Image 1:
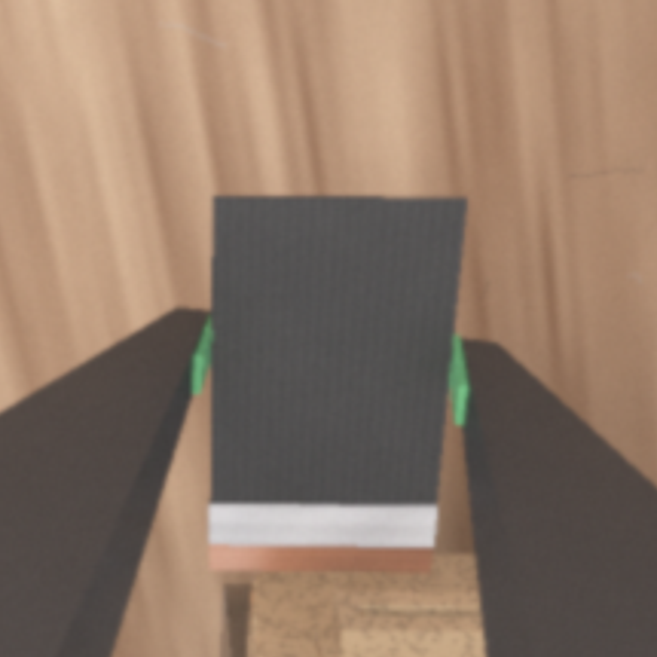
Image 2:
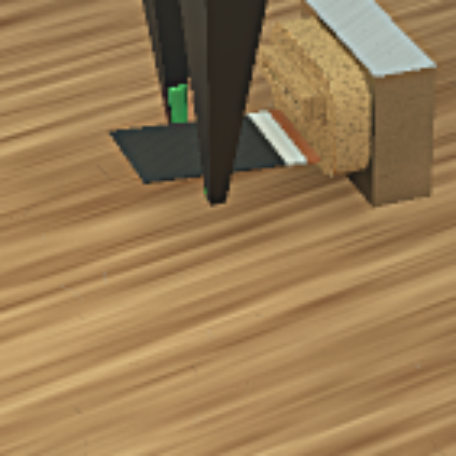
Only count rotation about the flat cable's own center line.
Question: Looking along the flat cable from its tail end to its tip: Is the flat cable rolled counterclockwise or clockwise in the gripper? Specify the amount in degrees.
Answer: counterclockwise, 8 deg
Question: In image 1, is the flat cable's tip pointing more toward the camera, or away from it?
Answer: away
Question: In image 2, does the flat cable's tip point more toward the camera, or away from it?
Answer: away
